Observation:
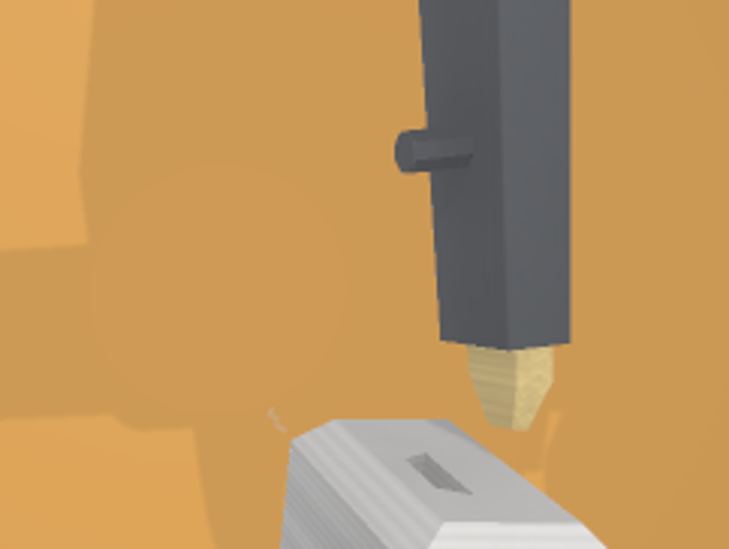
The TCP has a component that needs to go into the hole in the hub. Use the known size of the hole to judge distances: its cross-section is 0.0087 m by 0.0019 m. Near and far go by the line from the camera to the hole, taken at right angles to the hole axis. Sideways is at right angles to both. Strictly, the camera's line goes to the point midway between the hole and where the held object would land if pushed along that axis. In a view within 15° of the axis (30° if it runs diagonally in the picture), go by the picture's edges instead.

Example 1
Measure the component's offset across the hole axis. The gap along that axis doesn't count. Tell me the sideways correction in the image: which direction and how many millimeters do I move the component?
Left, 4 mm
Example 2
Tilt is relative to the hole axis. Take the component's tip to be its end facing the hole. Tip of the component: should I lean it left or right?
Left.
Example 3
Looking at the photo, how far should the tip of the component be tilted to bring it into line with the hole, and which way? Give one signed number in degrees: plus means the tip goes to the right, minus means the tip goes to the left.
-9.1°
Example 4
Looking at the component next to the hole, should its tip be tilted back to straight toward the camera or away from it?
Its tip should be tilted back away from the camera.
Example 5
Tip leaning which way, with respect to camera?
Toward the camera.
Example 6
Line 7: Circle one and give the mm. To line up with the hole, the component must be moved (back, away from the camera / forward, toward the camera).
Forward, toward the camera, 4 mm
